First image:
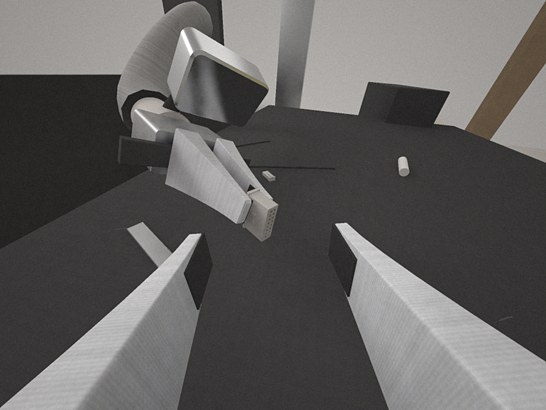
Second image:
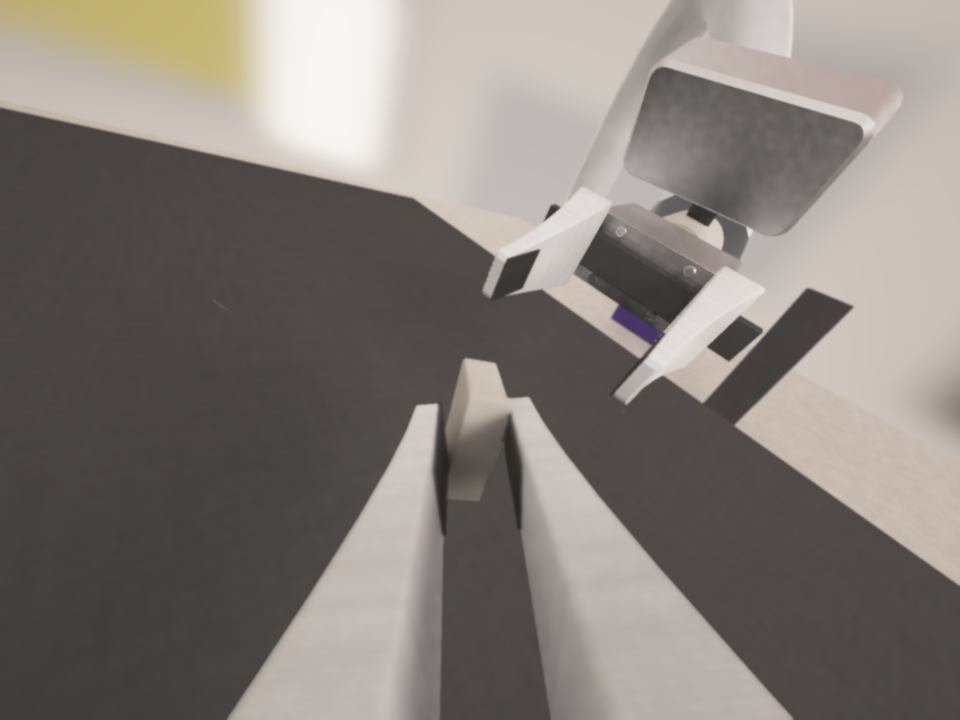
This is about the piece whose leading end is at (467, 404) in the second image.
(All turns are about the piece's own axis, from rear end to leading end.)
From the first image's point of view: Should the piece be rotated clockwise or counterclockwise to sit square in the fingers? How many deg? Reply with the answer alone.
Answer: Clockwise, 17 degrees
